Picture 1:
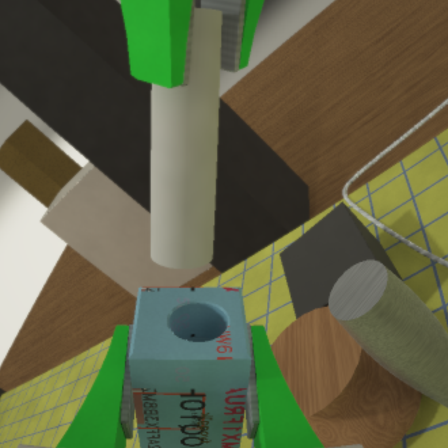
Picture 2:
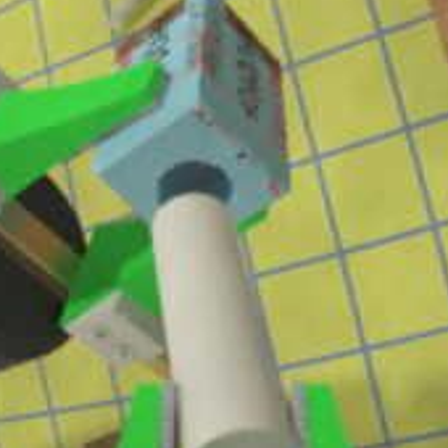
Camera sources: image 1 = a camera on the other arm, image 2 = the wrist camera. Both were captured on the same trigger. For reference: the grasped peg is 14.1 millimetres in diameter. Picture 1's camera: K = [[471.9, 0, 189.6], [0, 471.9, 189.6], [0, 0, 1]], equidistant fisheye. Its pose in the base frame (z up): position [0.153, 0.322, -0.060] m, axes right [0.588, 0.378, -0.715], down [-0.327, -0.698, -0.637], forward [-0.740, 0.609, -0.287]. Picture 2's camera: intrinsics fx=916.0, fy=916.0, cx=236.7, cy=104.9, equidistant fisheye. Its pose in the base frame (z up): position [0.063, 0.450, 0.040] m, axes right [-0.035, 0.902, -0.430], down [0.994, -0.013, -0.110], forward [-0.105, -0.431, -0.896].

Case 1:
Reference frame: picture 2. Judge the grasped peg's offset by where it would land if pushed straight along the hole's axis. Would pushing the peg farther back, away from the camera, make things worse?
No
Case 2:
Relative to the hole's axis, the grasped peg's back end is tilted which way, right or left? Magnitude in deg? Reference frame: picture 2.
8 degrees right
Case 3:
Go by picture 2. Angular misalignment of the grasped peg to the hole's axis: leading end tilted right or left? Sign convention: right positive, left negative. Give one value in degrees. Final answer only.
-8
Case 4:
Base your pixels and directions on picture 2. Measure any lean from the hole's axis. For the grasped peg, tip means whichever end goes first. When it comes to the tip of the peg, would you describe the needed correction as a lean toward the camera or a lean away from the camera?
Toward
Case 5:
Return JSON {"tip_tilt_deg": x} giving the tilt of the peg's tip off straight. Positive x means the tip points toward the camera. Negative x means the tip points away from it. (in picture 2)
{"tip_tilt_deg": -6}
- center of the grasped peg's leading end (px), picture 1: (181, 255)
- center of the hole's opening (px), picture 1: (198, 320)
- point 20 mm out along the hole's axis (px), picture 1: (199, 251)
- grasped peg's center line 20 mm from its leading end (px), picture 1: (183, 170)
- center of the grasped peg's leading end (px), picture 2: (192, 228)
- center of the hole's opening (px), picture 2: (195, 193)
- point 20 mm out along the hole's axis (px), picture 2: (191, 264)
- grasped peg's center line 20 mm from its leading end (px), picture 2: (207, 301)
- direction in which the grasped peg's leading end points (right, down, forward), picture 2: [-0.16, -0.45, 0.88]
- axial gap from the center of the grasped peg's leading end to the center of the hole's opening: 17 mm
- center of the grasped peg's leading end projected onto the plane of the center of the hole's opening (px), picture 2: (195, 171)
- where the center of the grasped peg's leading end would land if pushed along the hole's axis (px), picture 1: (182, 311)
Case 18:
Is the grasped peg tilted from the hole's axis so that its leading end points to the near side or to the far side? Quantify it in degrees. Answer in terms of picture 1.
10 degrees to the near side
